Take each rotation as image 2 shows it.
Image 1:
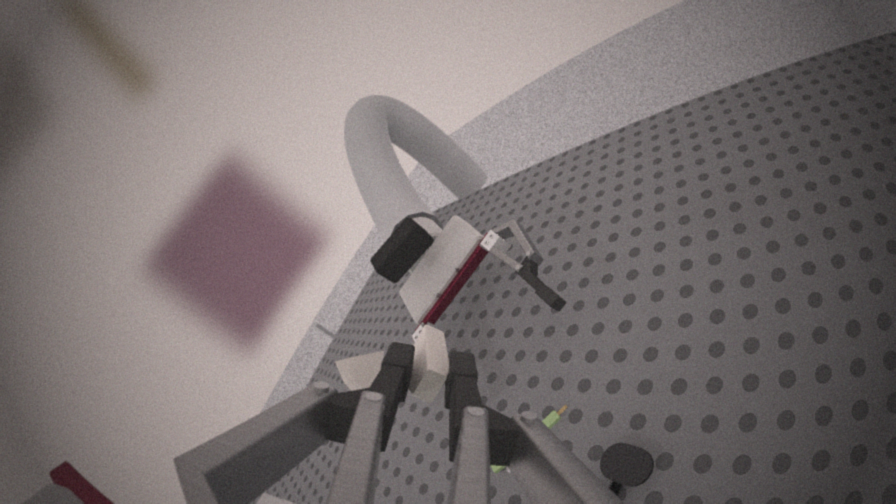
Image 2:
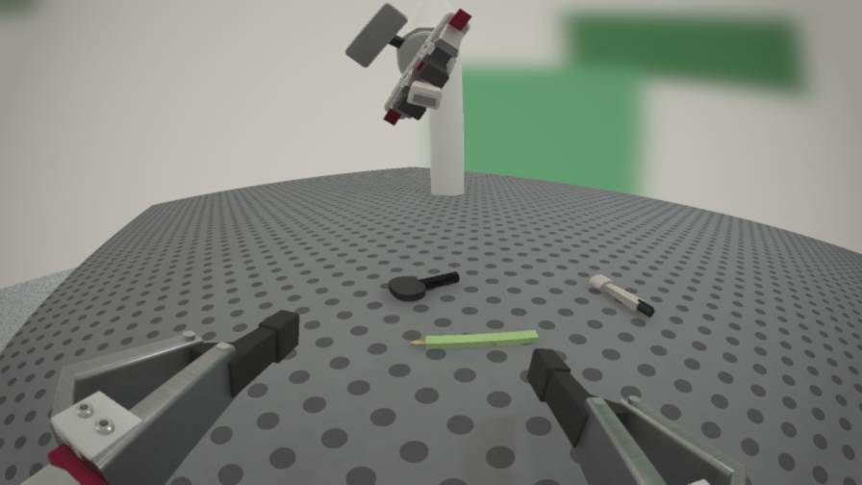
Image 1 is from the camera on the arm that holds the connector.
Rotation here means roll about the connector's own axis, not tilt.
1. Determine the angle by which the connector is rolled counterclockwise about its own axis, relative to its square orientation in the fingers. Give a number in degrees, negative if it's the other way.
19

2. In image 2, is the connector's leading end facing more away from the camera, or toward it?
Toward
